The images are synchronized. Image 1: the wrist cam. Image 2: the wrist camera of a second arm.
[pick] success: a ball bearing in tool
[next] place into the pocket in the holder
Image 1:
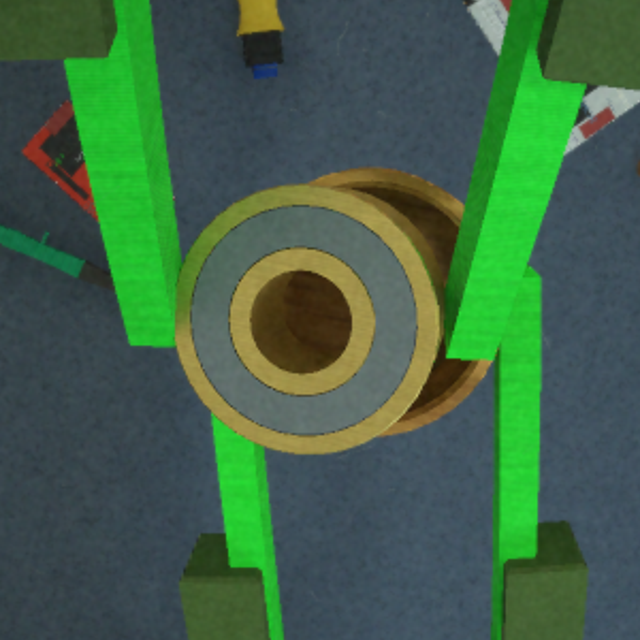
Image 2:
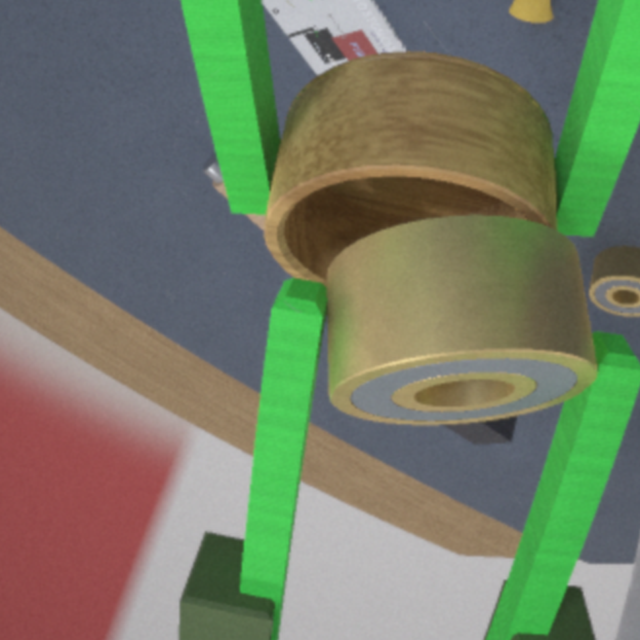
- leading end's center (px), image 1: (326, 306)
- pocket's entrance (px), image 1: (369, 306)
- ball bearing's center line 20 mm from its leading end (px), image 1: (302, 321)
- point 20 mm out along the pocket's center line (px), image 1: (368, 327)
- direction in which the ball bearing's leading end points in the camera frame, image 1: [0.15, -0.16, 0.98]
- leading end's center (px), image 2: (453, 275)
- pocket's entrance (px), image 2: (409, 253)
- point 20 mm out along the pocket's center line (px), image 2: (401, 358)
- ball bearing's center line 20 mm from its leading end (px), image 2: (463, 384)
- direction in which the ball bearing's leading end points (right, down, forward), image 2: [-0.08, -0.87, 0.48]
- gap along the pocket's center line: 3.3 mm
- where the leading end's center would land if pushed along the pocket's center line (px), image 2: (454, 259)
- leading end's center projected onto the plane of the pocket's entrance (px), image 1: (327, 303)

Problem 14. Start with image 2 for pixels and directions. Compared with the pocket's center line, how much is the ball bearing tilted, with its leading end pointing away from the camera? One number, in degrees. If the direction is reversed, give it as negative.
-4

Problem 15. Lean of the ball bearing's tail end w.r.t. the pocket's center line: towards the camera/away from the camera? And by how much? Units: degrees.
away, 4°

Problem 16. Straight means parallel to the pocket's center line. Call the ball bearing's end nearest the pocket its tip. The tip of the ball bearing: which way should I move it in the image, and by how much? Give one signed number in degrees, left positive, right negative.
-7°

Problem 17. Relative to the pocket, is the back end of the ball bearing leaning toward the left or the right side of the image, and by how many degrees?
Toward the right side, 7 degrees

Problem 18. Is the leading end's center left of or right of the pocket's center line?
right

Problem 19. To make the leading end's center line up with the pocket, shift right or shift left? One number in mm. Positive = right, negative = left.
-7.9

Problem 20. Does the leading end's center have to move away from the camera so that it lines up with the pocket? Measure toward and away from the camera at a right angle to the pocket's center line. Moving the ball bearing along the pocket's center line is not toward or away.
no

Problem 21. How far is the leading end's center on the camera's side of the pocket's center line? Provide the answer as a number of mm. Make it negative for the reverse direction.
-1.1
